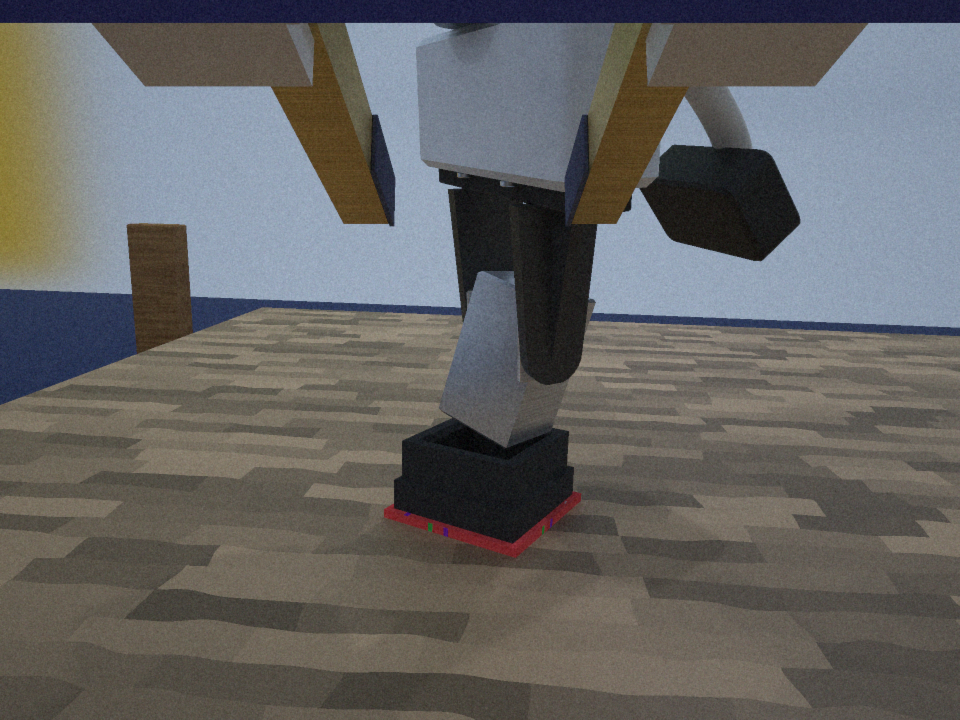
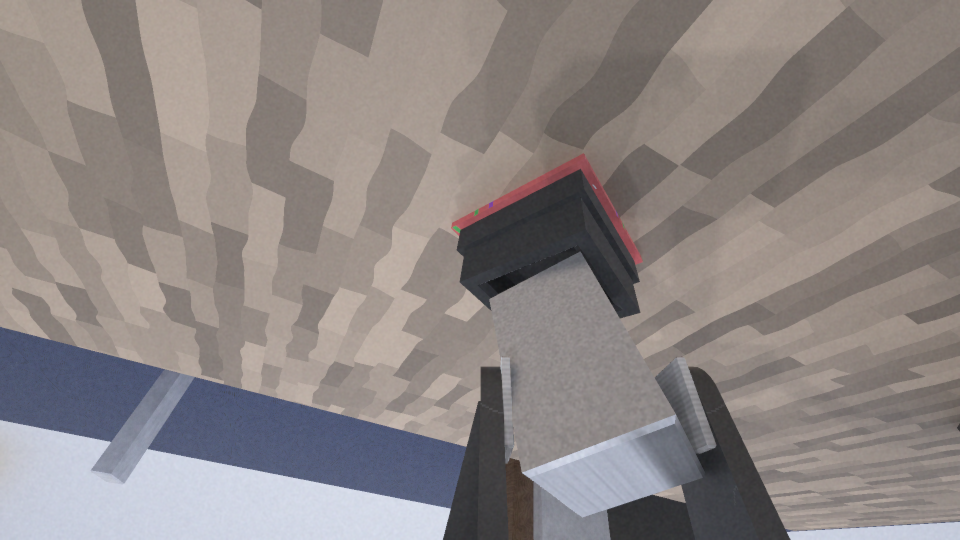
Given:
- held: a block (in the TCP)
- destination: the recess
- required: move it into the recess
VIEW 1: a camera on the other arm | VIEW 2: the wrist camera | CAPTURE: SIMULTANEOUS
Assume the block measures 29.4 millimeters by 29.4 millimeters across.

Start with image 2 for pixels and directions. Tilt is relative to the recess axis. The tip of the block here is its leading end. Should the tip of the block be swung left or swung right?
It should be swung right.
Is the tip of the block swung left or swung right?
It's swung left.
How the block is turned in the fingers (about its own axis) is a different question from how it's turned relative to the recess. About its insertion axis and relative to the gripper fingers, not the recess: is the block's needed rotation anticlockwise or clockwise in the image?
clockwise
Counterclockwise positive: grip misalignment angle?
+31°
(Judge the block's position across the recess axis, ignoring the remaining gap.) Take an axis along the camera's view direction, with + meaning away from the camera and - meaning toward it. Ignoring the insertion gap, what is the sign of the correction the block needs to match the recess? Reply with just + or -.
+
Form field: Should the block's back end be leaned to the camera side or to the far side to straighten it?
The back end should be leaned 9° to the far side.
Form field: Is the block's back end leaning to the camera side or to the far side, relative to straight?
The back end leans 9° to the camera side.
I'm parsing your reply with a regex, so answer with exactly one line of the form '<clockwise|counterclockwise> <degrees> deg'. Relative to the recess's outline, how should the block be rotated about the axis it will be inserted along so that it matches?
counterclockwise 5 deg
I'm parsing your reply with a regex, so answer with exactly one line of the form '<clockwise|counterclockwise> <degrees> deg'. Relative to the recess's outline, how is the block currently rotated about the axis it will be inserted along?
clockwise 5 deg
